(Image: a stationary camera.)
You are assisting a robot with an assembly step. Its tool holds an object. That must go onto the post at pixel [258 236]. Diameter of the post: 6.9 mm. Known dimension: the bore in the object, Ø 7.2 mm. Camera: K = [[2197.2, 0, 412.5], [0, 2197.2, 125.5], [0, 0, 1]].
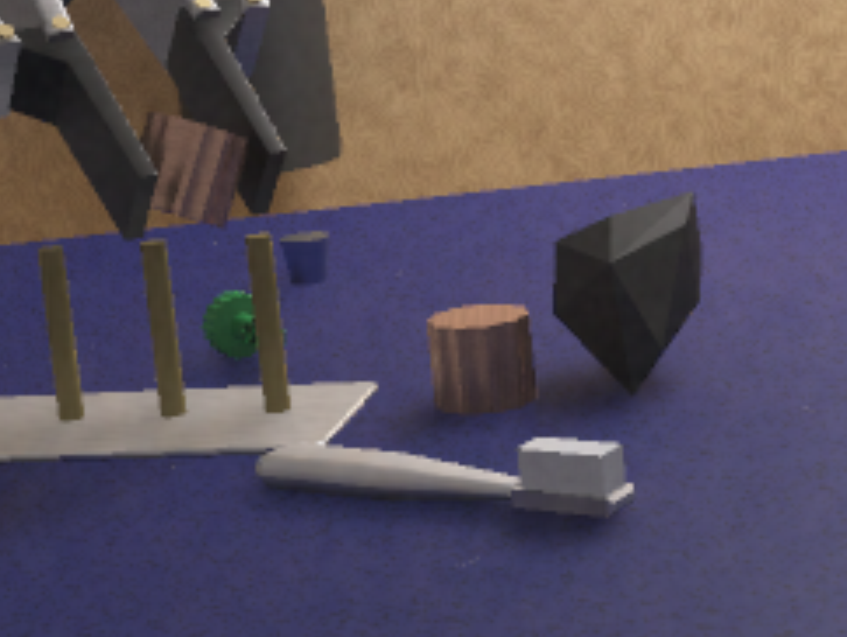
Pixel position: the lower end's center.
(173, 213)

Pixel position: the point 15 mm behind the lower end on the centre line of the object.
(191, 156)

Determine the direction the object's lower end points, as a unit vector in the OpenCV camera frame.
[-0.28, 0.96, -0.09]

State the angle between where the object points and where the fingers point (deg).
55

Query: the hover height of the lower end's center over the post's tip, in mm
11.2

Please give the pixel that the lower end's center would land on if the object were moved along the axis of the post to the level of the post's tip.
(179, 257)

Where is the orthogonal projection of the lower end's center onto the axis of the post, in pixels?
(253, 193)

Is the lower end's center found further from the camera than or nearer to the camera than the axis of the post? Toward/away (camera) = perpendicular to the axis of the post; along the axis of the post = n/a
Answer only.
Nearer

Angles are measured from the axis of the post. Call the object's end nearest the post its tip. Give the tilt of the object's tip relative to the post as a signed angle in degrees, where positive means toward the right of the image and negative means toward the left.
-23°

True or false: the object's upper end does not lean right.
false

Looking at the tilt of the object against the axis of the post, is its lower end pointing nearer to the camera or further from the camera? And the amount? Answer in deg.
11° nearer
